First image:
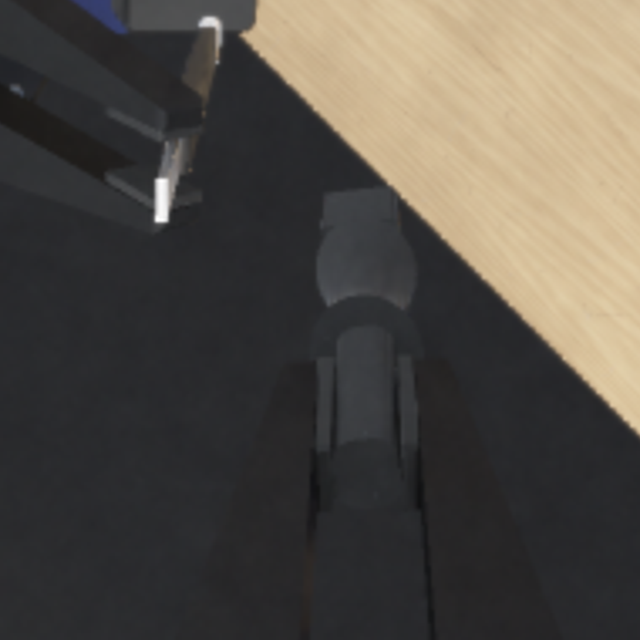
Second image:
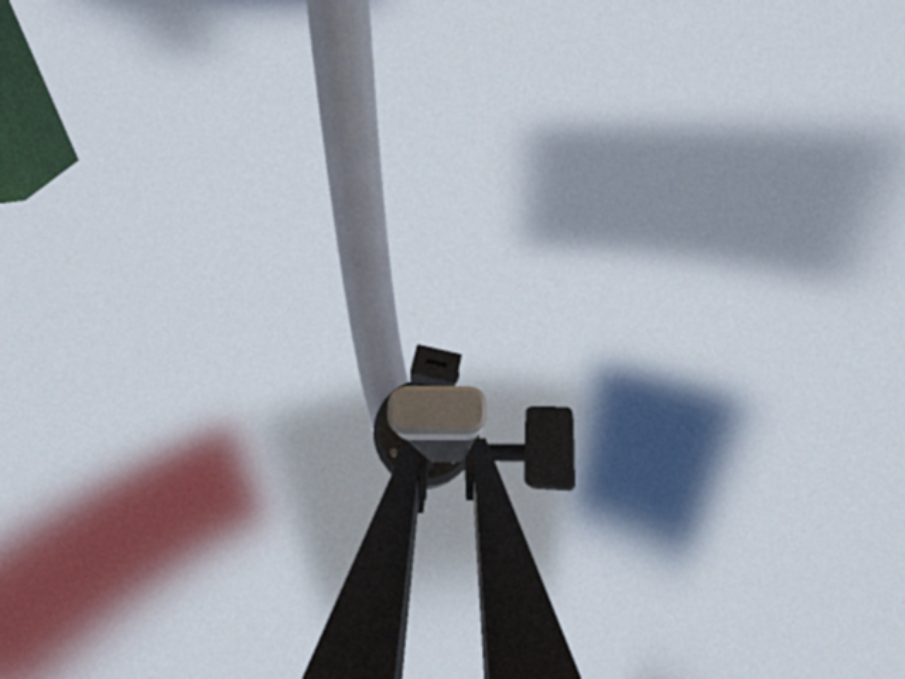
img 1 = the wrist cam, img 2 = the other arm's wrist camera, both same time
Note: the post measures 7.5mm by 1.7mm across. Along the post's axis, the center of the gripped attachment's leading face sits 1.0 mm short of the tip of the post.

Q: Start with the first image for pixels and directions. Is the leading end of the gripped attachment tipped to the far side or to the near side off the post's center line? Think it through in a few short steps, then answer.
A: If it were straight, the gripped attachment would be seen about 25° from end-on
It's seen about 28° from end-on
Its back end leans 28 - 25 = 3° to the far side, so its leading end points to the near side
Answer: Near side
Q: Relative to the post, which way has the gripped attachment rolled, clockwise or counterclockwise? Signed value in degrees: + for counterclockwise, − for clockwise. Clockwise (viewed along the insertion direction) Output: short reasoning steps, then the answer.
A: Across its leading end, its midline runs from (331,240) to (401,232)
Matched to the post, that would run from (330,233) to (401,239)
So it's rolled about 12° counterclockwise
Answer: +12
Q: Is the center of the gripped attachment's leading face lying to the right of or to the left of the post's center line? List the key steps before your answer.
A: Leading end at (366,236), post at (161,201)
Gap along the axis ≈ 1.0 mm
Pushed straight on, it lands at (365,234)
Its miss has a component of 205.8 px right
Scale that way ≈ 6.28 px/mm
Offset = 205.8 / 6.28 = 32.8 mm
Answer: Right
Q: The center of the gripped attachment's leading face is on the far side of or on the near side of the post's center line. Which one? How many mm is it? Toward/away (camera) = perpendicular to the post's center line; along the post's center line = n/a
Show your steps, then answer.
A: Leading end at (366,236), post at (161,201)
Gap along the axis ≈ 1.0 mm
Pushed straight on, it lands at (365,234)
Its miss has a component of 24.2 px to the far side
Scale that way ≈ 5.79 px/mm
Offset = 24.2 / 5.79 = 4.2 mm
Answer: Far side, 4.2 mm
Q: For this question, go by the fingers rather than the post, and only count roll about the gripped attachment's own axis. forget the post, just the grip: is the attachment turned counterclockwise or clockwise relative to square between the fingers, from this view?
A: counterclockwise
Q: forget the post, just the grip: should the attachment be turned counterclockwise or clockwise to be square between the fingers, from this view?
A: clockwise
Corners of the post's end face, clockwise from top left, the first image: (156,178), (167,179), (166,223), (155,222)
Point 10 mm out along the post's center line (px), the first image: (153,227)
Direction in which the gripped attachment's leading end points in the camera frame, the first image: [-0.01, -0.34, 0.94]
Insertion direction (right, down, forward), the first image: [-0.07, -0.28, 0.96]
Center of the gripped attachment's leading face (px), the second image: (436,362)
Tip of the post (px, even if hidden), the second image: (447,457)
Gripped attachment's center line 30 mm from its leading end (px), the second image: (433,384)
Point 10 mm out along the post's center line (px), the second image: (447,458)
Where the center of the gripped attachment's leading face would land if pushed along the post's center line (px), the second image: (436,362)
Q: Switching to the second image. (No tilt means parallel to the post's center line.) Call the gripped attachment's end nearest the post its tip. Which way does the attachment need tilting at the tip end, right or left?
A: Left
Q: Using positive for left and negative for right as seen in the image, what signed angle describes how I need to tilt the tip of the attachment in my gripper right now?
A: 4°
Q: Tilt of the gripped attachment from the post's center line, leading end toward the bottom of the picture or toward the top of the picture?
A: Up
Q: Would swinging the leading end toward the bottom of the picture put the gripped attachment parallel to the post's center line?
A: Yes
